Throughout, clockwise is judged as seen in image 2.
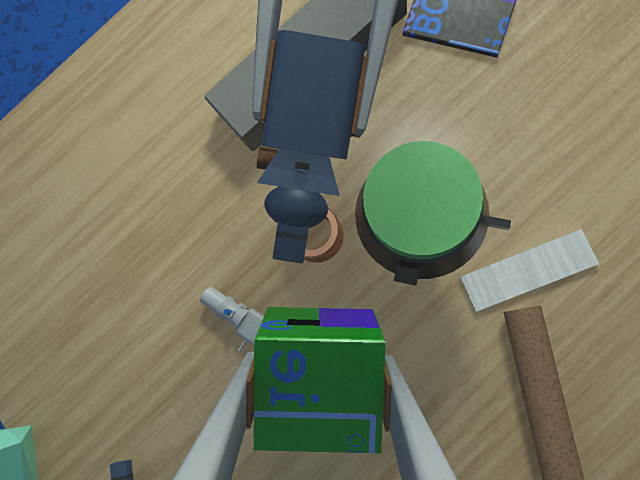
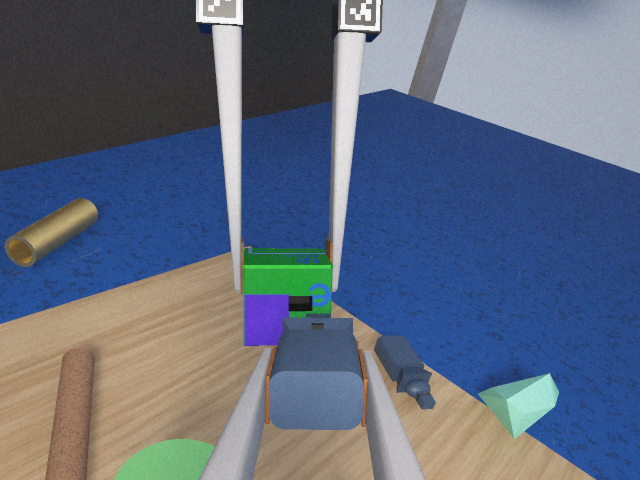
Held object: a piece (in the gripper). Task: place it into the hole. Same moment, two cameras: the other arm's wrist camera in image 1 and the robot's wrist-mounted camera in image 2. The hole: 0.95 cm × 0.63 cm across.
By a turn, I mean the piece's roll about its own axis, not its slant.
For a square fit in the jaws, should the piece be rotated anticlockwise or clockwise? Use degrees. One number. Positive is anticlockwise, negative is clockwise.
-1.5
